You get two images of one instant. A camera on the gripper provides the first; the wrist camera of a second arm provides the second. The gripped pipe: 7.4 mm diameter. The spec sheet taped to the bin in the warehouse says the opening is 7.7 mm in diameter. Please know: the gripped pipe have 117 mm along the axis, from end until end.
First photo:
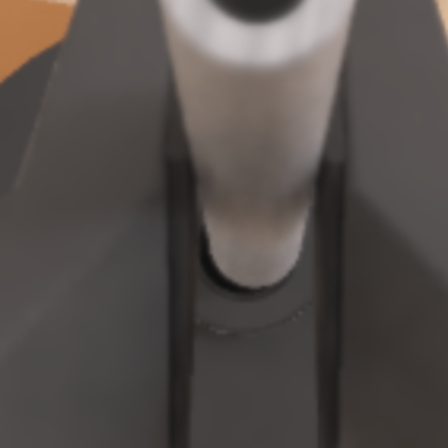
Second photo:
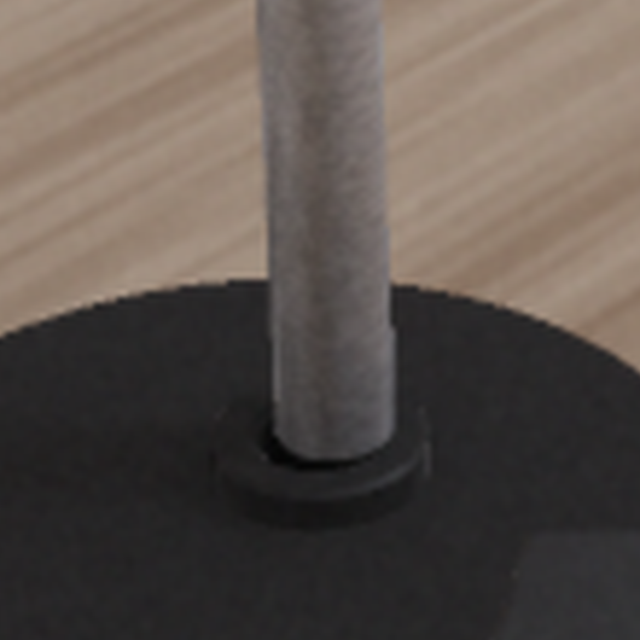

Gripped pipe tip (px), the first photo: [255, 241]
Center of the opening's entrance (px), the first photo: [244, 246]
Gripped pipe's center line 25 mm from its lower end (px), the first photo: [255, 211]
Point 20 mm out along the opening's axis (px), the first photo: [243, 223]
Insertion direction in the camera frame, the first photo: [-0.01, 0.29, 0.96]
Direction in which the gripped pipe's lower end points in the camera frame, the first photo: [-0.01, 0.29, 0.96]
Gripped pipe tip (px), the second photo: [335, 426]
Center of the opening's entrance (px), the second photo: [319, 429]
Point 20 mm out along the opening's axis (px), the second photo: [308, 161]
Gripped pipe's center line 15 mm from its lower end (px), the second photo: [327, 227]
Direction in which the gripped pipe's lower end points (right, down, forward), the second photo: [-0.03, 0.86, 0.51]
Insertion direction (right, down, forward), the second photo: [-0.03, 0.86, 0.51]
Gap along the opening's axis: 0.1 mm
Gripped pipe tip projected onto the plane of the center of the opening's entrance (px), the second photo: [335, 428]
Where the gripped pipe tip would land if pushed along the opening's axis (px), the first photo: [255, 241]
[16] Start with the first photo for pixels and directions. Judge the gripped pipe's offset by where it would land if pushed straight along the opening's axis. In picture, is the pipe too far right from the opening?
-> Yes
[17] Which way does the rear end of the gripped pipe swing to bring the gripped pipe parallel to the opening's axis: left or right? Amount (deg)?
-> 0.0°
